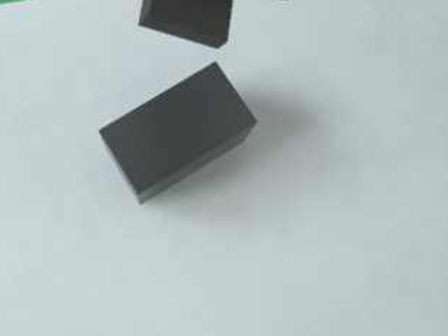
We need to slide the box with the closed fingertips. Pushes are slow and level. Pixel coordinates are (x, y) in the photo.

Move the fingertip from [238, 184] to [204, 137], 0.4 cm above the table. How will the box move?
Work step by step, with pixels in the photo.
In the photo, it goes mostly up.
The center of mass is at [176, 136]. Projected to the push's height, it's at [174, 144].
The push's line passes right of the center of mass.
Pushing up, right of the center of mass, turns it counterclockwise.
Answer: It slides, and turns counterclockwise by about 30° (seen from above).
